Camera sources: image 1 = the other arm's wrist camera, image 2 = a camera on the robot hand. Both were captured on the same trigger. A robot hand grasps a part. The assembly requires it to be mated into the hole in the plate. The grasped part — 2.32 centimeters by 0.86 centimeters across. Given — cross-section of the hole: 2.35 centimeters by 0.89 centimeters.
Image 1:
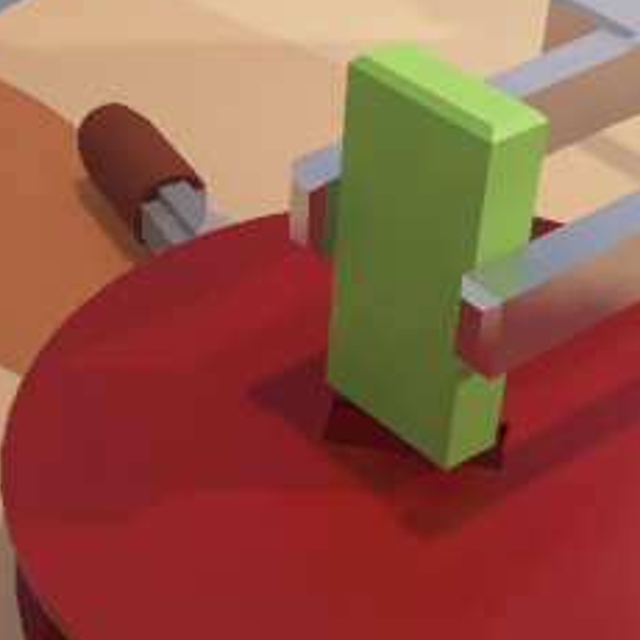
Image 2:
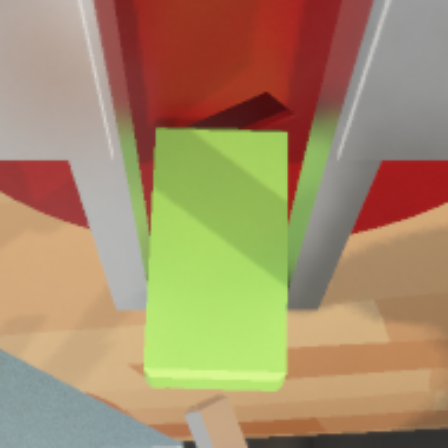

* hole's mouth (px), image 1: (414, 431)
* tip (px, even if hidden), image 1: (407, 419)
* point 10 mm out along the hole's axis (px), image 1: (421, 371)
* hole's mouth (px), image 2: (226, 127)
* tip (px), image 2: (221, 138)
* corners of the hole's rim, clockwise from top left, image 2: (161, 138), (266, 93), (294, 116), (191, 157)
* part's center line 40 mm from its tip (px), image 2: (215, 348)
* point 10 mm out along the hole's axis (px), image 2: (226, 178)
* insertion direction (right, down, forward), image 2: [0.00, -0.97, 0.23]
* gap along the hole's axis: 1.8 mm
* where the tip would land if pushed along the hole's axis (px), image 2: (221, 129)
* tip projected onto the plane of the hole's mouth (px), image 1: (406, 429)
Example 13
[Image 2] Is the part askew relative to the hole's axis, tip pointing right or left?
right
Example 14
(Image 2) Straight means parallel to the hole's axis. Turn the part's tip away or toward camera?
toward
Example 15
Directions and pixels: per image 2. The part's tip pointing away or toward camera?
away
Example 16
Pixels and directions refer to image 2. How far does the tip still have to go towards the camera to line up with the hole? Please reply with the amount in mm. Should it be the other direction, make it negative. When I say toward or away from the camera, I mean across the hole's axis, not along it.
+0.6
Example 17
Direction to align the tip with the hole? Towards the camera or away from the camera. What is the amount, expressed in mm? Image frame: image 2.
towards, 0.6 mm
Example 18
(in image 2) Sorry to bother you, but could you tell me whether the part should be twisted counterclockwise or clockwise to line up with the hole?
Counterclockwise
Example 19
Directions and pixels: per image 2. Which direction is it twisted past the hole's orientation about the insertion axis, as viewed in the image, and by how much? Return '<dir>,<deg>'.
clockwise,38
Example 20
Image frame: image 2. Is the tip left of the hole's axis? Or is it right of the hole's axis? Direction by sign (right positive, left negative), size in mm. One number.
-0.9
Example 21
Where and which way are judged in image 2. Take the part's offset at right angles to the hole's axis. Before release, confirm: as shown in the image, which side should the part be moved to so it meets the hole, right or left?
Right
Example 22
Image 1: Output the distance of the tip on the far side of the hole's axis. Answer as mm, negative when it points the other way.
+0.1
